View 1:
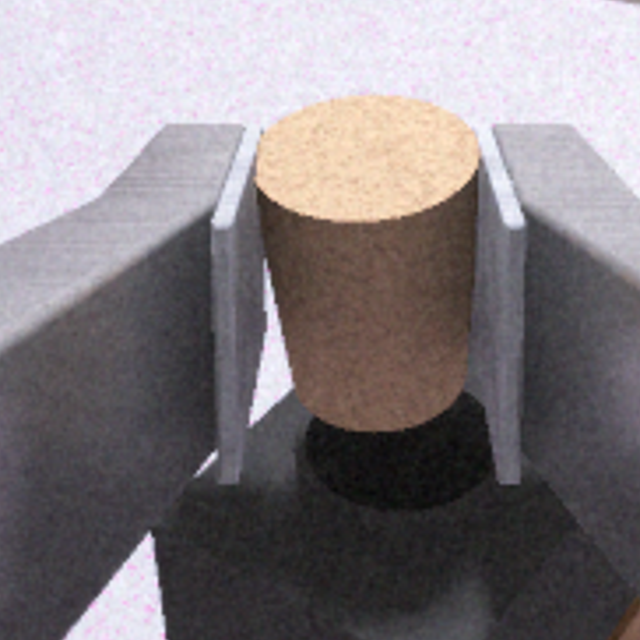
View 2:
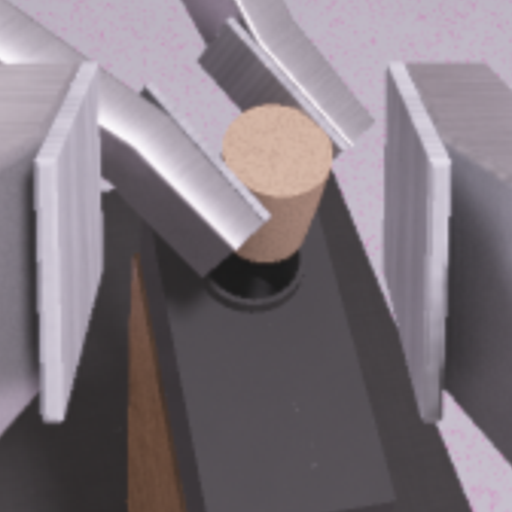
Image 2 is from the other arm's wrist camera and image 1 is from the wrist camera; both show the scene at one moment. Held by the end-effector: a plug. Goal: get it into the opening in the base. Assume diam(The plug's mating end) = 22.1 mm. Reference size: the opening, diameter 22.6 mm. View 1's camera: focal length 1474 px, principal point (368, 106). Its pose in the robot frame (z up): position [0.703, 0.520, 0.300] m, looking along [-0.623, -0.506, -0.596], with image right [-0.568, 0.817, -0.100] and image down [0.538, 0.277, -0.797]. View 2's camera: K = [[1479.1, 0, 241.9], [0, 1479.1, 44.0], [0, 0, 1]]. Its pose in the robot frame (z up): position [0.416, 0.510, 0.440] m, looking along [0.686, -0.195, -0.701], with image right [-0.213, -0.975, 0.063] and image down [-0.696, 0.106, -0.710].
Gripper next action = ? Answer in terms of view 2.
Move the plug 1 mm to the left and 2 mm nearer to the camera. Then guide it straight in.
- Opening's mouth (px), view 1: (401, 439)
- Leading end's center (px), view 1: (379, 369)
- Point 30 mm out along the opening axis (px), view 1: (398, 226)
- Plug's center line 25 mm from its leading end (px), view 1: (366, 185)
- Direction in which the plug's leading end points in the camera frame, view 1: [0.05, 0.85, 0.52]
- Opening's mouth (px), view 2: (251, 255)
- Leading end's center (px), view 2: (262, 224)
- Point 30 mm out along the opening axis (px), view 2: (264, 185)
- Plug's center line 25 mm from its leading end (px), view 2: (275, 160)
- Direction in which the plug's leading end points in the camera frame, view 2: [-0.10, 0.64, 0.77]
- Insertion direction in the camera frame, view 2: [-0.09, 0.61, 0.79]
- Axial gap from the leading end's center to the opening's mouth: 11 mm
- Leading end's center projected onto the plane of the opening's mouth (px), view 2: (257, 248)
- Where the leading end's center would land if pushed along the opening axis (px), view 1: (381, 441)
